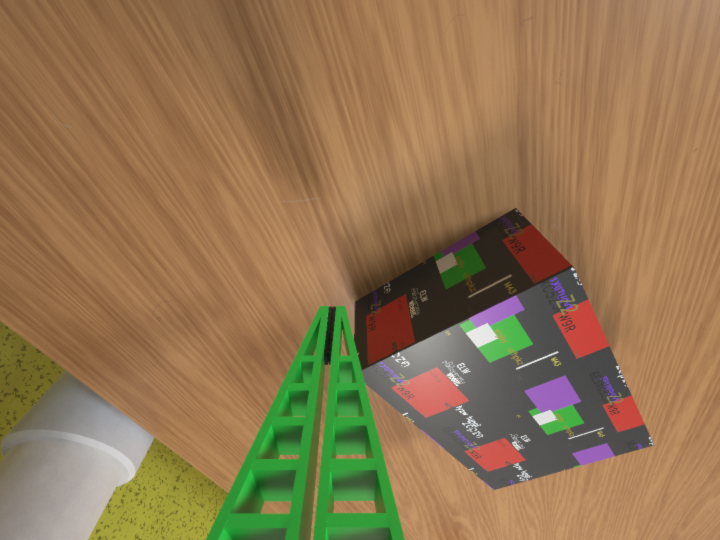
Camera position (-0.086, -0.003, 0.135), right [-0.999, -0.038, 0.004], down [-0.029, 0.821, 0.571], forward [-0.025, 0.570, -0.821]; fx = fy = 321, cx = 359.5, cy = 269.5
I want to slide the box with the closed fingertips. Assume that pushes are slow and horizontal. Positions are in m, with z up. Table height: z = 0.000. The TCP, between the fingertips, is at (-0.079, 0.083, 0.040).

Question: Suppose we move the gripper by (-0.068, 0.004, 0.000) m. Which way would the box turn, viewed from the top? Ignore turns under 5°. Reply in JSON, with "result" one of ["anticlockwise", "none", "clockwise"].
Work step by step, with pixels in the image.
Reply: The push goes from (332, 311) to (500, 322).
In the image, it goes mostly right.
The center of mass is at (502, 372). Projected to the push's height, it's at (514, 399).
The push's line passes above the center of mass.
Pushing right, above the center of mass, turns it clockwise.
Answer: {"result": "clockwise"}

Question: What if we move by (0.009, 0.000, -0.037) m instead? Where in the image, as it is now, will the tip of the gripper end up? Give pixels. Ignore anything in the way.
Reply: (319, 259)

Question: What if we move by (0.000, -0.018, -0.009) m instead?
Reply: (334, 260)
